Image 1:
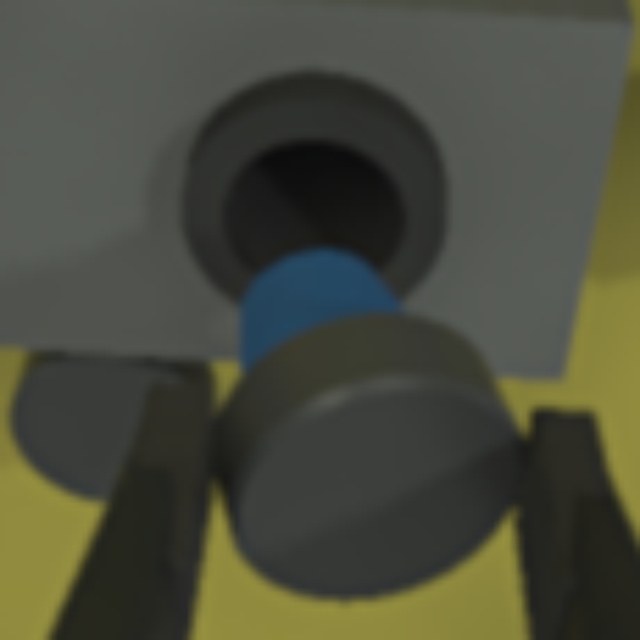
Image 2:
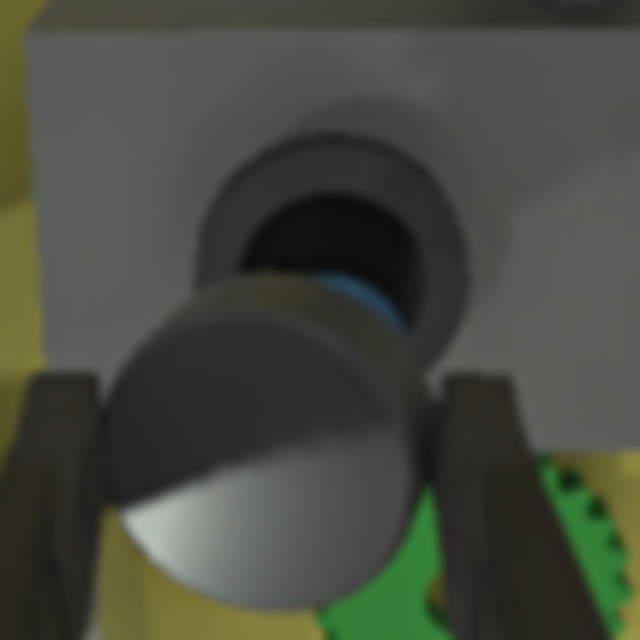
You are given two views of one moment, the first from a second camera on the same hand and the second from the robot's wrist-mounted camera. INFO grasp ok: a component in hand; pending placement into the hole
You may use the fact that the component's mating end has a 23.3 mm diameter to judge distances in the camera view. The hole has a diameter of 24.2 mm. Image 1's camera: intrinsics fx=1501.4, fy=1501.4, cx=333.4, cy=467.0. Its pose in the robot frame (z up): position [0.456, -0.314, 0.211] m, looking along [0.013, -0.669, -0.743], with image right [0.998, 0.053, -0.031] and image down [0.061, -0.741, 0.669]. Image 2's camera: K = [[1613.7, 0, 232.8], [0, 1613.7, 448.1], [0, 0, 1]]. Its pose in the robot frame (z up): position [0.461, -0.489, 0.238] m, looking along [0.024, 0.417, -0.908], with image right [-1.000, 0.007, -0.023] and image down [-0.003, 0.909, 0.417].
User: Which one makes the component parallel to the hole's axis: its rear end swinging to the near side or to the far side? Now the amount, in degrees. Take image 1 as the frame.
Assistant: 0°

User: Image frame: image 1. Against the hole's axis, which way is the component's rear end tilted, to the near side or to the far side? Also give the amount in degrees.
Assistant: 0°

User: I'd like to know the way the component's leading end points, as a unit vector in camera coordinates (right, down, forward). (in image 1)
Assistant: [-0.23, -0.67, 0.71]

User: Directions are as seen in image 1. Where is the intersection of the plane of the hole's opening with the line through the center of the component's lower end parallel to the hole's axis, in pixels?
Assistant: [319, 215]

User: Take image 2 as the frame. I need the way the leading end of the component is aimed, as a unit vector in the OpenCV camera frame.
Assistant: [0.29, -0.39, 0.87]

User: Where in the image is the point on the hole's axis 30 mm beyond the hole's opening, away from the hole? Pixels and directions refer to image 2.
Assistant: [340, 372]

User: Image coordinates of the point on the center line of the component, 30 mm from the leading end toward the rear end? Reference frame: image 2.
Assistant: [261, 456]

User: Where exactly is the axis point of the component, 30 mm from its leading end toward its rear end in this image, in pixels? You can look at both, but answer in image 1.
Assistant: [374, 482]

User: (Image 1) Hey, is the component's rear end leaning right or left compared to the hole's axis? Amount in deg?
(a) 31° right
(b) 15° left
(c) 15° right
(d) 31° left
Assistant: c

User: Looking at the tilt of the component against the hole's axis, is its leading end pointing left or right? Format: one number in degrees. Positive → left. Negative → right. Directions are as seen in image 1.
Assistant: +15

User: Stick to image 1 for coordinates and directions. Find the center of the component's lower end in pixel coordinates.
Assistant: [312, 313]

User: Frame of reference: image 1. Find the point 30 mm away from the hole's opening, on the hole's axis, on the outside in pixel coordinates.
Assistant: [303, 360]

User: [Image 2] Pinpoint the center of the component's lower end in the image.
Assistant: [332, 352]

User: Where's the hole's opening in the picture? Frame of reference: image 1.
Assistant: [314, 220]

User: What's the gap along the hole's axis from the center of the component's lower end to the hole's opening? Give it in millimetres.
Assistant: 21.9 mm

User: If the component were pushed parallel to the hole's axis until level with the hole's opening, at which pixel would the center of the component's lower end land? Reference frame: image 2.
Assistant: [326, 290]

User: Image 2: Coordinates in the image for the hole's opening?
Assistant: [331, 283]

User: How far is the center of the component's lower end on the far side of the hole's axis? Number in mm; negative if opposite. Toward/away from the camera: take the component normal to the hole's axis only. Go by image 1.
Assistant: -0.9

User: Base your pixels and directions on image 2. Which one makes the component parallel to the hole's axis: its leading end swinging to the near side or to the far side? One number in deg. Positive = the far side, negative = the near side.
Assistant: -2

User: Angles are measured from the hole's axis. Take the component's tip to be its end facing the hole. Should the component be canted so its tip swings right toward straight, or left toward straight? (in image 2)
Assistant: Left

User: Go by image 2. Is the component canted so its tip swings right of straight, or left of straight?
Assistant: Right
